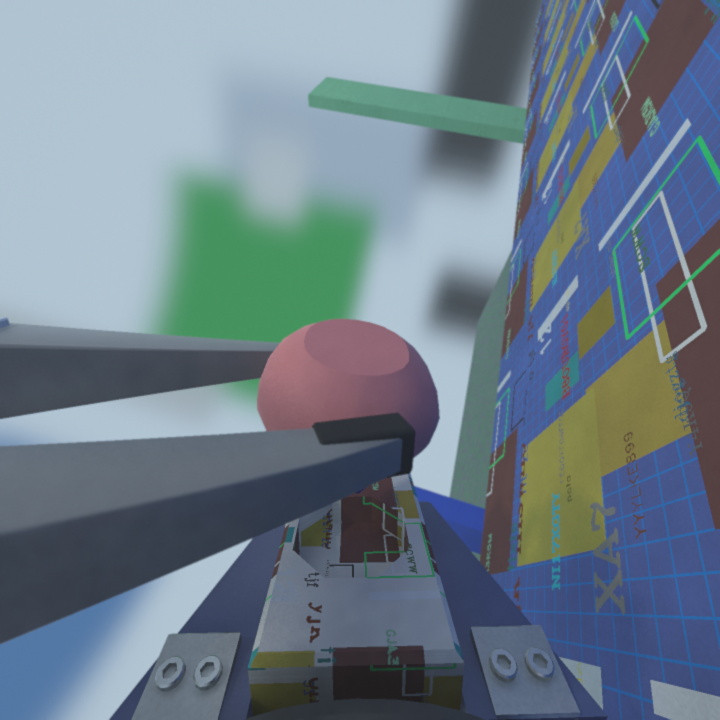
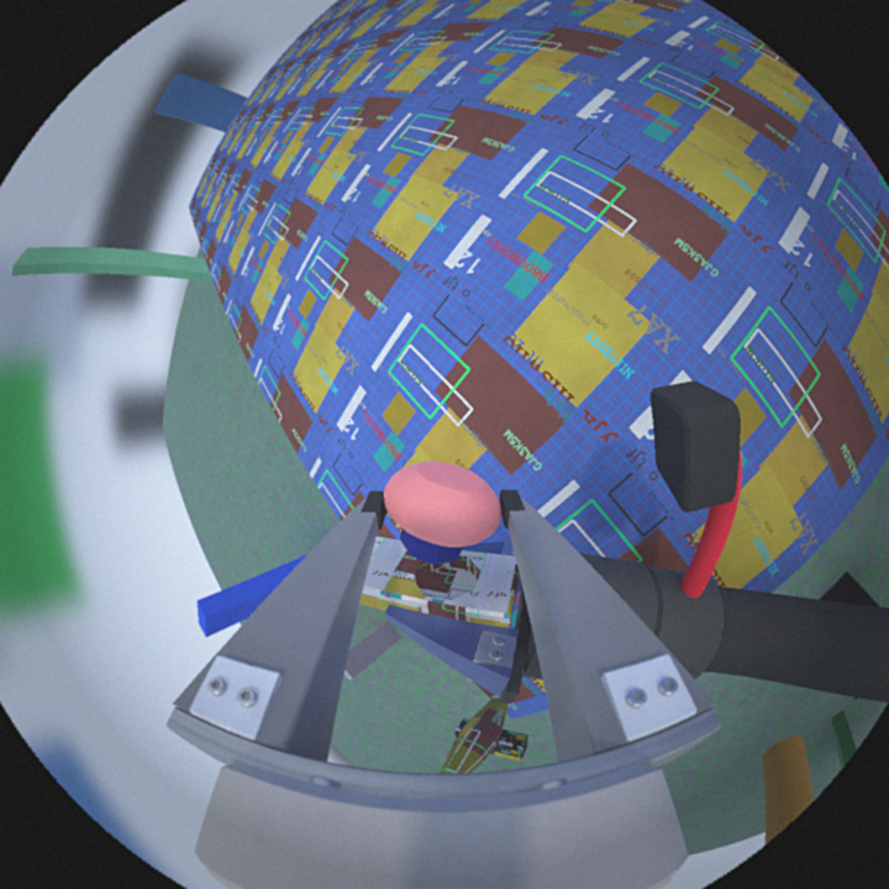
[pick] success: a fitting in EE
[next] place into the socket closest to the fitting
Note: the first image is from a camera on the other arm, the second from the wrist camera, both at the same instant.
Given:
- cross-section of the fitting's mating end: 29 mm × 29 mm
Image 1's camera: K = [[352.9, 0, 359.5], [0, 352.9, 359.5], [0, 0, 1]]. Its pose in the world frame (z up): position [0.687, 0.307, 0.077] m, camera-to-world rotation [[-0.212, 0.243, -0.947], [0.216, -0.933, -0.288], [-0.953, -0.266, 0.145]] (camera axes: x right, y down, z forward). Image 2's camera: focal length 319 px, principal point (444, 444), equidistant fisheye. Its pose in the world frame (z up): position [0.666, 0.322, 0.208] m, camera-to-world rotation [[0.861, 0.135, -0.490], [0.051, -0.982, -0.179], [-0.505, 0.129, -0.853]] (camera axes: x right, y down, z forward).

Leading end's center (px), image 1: (339, 454)
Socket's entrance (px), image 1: (351, 531)
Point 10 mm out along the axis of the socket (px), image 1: (351, 502)
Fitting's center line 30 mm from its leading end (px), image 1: (352, 370)
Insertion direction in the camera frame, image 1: [0.01, 0.97, 0.25]
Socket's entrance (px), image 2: (446, 575)
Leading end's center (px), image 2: (431, 545)
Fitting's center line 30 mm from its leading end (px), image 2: (446, 491)
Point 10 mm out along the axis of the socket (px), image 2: (445, 561)
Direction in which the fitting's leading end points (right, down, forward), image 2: [-0.23, 0.93, 0.30]
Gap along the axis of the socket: 22.9 mm
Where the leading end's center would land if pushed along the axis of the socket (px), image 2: (435, 578)
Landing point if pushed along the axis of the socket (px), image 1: (340, 519)
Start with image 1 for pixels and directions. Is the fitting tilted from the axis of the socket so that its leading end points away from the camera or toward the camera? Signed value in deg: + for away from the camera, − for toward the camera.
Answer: +15
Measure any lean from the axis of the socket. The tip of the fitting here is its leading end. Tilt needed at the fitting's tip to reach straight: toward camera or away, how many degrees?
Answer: Toward, 15°
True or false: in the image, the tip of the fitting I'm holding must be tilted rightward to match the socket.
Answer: True
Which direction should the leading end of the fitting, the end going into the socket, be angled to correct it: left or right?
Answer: right
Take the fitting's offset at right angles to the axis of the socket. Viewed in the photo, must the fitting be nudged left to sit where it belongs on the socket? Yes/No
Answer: No
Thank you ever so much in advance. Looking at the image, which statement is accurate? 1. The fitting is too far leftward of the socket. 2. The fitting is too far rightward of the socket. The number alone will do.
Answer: 1
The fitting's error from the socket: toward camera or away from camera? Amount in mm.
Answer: Away from camera, 5.3 mm.
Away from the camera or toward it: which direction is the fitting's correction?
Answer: Toward the camera.
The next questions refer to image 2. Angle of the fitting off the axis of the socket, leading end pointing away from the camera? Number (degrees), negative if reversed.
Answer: -3
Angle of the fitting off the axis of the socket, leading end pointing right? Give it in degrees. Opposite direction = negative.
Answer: -17
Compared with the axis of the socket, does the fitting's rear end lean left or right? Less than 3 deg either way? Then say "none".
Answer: Right
